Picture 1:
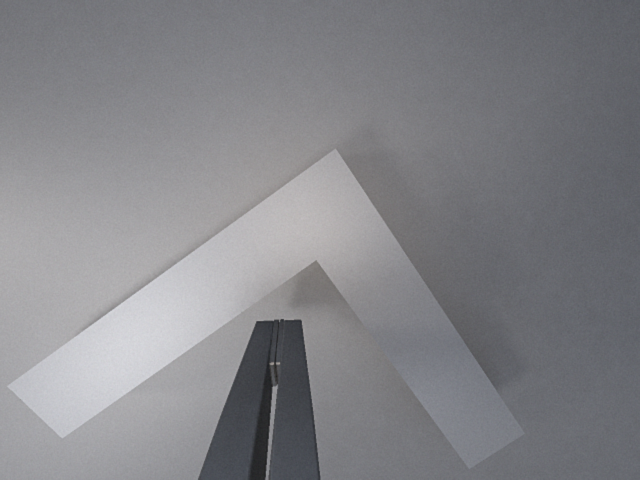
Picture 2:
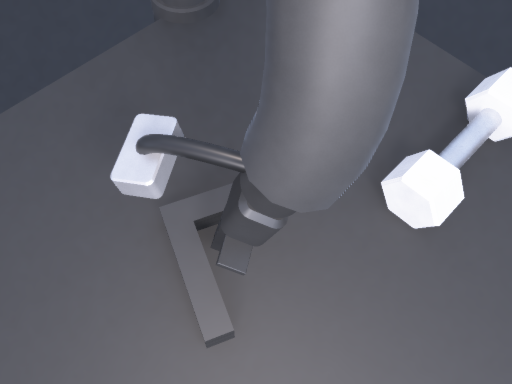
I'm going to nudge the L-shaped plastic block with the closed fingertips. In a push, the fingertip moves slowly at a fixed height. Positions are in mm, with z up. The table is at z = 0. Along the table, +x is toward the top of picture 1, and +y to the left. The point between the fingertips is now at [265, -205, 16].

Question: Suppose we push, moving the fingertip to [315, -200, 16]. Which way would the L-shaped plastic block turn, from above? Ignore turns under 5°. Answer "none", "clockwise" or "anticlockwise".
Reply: clockwise

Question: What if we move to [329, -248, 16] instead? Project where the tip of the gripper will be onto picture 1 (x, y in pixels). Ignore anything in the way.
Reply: [404, 149]

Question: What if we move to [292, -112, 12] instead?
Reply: [11, 259]

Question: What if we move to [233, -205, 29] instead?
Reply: [278, 435]
